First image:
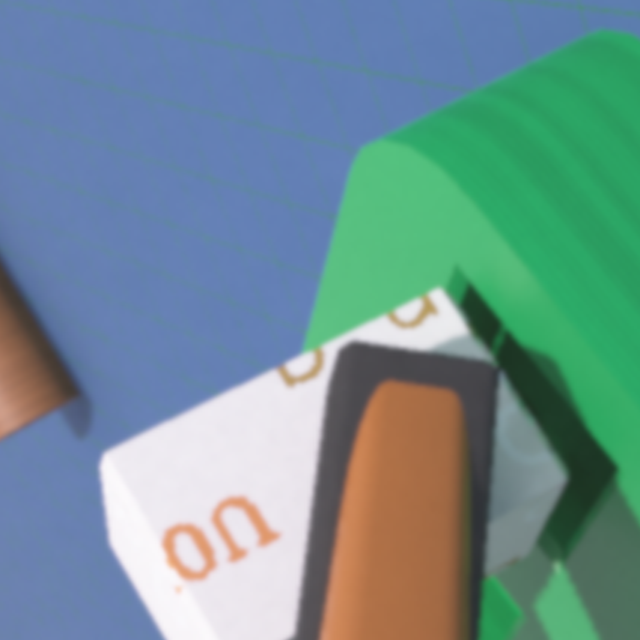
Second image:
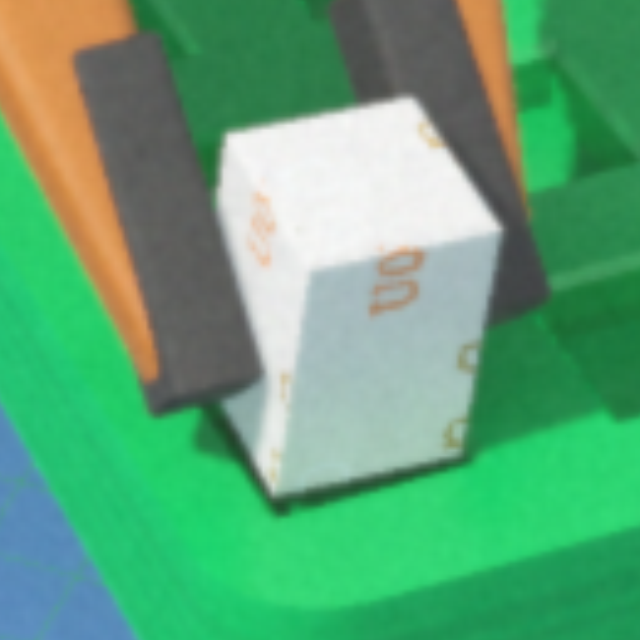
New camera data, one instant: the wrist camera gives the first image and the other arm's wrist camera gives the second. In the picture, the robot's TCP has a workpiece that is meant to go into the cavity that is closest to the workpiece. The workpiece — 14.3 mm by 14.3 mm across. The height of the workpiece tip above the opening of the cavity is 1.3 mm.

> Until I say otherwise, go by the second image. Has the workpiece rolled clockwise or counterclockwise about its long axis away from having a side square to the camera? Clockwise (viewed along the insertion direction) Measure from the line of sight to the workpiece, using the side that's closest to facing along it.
counterclockwise
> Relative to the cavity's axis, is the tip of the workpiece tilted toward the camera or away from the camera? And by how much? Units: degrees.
3° away
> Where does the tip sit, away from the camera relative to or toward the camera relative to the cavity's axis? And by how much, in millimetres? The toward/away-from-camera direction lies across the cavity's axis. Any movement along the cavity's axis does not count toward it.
0.8 mm toward
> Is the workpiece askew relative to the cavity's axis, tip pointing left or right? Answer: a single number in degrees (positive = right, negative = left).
-6
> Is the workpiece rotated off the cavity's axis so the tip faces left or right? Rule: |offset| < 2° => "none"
left
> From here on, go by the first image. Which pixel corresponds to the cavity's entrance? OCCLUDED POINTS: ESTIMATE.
(509, 425)
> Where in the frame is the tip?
(492, 423)
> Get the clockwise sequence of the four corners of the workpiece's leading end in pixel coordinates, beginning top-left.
(450, 294), (567, 471), (531, 542), (426, 381)
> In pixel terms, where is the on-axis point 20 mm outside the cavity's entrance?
(244, 595)
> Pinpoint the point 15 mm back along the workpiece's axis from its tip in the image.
(281, 537)
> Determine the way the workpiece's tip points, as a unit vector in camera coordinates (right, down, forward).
[0.78, -0.43, 0.46]
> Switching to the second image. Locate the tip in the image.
(326, 411)
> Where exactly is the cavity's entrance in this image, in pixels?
(333, 417)
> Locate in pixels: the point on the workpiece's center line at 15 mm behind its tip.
(350, 258)
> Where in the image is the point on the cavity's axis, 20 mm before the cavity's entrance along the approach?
(335, 201)
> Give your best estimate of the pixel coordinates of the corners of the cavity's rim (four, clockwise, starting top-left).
(195, 381), (386, 328), (475, 455), (278, 510)
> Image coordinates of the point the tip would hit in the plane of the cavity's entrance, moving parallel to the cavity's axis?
(326, 424)
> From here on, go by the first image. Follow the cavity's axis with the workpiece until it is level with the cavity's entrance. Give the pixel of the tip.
(507, 413)
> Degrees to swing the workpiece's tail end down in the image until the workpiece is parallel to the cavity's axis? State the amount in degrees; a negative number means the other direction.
4
